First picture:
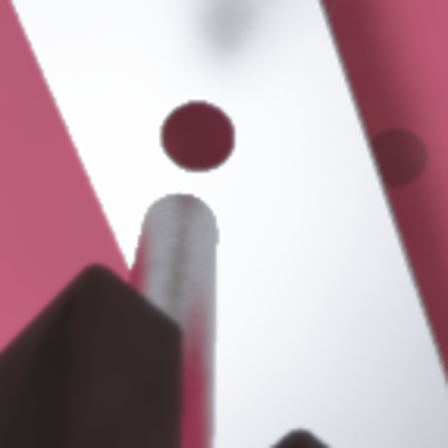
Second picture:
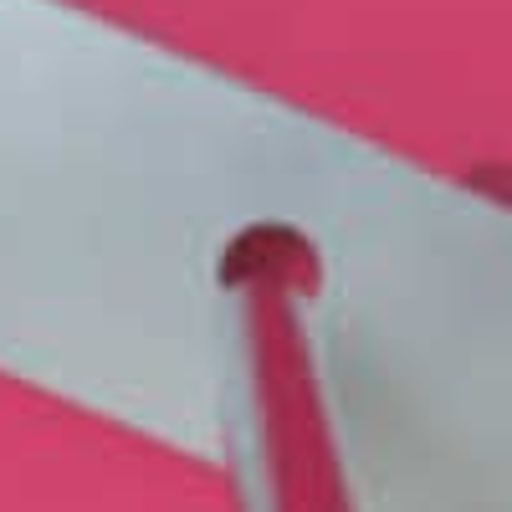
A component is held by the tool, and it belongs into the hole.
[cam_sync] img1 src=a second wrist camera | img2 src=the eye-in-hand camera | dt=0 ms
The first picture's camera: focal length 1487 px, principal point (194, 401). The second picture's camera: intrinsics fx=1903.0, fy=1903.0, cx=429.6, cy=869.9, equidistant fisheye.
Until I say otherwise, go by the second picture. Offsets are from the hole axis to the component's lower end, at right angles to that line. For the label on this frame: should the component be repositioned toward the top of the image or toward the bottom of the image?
Bottom

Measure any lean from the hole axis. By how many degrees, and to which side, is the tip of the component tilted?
7° to the left

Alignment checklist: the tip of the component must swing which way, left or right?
right

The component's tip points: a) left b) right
a

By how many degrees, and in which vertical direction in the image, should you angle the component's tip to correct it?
10° down

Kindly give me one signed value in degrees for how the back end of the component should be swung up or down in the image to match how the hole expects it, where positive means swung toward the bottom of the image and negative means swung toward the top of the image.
-10°
